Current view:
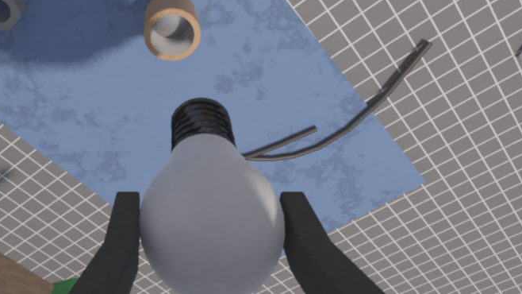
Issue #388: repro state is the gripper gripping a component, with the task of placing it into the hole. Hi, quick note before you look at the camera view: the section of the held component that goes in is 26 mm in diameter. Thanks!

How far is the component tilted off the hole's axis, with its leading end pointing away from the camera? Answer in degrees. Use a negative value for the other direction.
0

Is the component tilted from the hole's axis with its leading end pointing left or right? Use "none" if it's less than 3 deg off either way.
none

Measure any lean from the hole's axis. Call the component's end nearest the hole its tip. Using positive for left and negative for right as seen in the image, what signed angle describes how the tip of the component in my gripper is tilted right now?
-2°

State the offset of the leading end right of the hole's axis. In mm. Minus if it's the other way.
8.9

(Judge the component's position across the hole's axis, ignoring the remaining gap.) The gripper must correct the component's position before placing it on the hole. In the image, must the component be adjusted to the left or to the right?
To the left

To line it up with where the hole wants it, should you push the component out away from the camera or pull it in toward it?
Pull in

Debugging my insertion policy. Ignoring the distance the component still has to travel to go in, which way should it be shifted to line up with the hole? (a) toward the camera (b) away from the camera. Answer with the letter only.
a

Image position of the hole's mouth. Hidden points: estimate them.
x=172, y=35

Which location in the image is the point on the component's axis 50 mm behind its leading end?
x=209, y=211

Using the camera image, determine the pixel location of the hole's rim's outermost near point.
x=169, y=14

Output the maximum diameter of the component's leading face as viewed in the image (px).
54 px

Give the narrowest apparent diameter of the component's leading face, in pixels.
44 px

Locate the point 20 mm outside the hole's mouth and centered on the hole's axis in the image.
x=173, y=50

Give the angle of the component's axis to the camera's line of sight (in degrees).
36 deg

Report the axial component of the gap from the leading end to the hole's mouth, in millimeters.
79.9 mm

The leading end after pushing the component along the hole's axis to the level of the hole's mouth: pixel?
x=187, y=43
